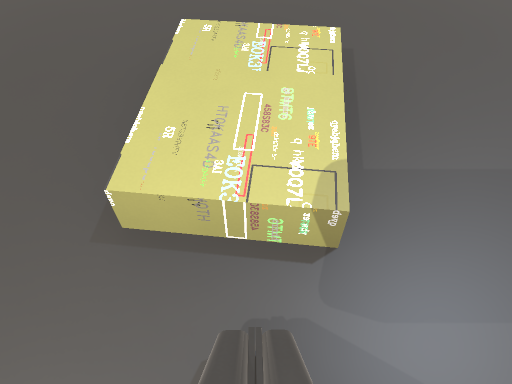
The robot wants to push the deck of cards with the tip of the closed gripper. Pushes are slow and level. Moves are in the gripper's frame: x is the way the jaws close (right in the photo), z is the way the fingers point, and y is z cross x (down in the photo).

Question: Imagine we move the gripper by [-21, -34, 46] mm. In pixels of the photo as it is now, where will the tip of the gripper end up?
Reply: [185, 156]

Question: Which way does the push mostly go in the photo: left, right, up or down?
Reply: up

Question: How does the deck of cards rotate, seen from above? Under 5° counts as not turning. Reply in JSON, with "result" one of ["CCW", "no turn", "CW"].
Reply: {"result": "CW"}
